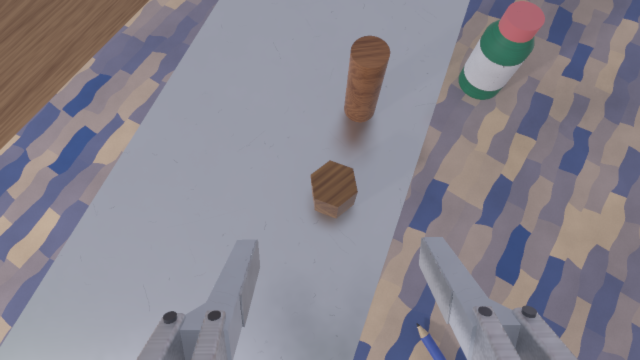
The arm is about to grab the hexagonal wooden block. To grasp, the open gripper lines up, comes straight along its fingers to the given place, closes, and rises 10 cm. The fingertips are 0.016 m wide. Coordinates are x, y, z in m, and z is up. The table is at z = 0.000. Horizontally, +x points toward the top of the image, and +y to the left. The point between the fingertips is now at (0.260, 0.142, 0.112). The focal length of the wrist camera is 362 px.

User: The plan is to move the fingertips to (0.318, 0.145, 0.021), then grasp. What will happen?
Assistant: It's held firmly, and lifts cleanly.

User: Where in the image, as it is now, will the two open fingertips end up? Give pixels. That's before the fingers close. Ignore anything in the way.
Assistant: (278, 196) and (379, 194)

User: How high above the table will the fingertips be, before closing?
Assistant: 0.021 m

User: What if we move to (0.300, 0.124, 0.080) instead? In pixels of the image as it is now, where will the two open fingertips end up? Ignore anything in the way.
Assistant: (300, 195) and (430, 193)

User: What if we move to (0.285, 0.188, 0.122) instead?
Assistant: (167, 199) and (328, 197)
